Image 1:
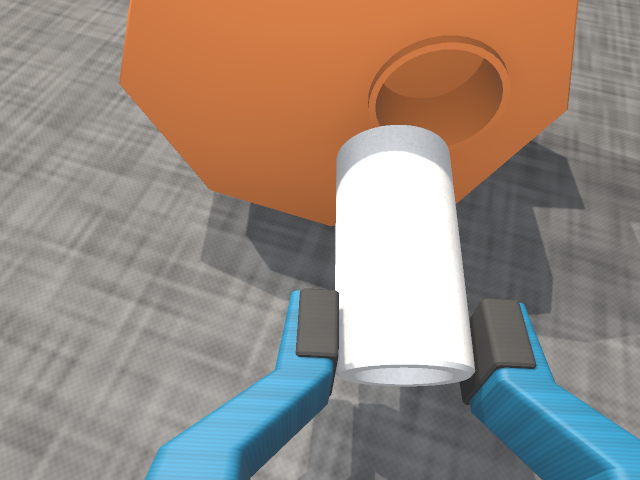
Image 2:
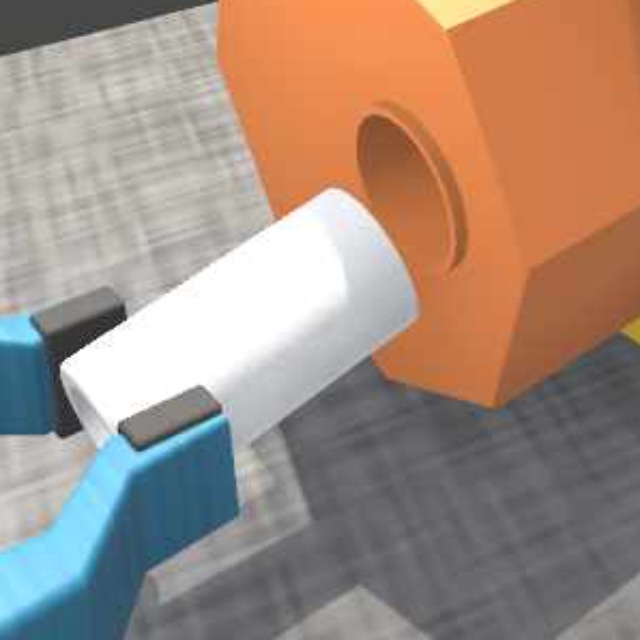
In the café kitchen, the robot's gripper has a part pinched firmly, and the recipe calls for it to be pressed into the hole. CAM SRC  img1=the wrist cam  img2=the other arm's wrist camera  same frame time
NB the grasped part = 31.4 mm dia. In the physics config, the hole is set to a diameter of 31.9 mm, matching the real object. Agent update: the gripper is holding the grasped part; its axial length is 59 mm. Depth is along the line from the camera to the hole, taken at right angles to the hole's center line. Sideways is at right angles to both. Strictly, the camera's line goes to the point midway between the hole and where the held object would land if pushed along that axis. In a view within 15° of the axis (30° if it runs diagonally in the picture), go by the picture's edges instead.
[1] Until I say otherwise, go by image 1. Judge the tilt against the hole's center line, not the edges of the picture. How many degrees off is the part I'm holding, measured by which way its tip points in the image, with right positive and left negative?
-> 2°
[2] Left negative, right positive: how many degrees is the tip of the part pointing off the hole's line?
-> 2°
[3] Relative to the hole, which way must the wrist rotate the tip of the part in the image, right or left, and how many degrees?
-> Left, 2 degrees
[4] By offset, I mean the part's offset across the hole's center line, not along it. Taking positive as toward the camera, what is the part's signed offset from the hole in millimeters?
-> -14 mm
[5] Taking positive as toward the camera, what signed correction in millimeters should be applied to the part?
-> +14 mm
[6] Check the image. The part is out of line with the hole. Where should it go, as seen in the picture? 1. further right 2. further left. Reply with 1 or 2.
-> 1
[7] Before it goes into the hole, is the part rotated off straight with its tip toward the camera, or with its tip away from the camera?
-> It's rotated with its tip toward the camera.
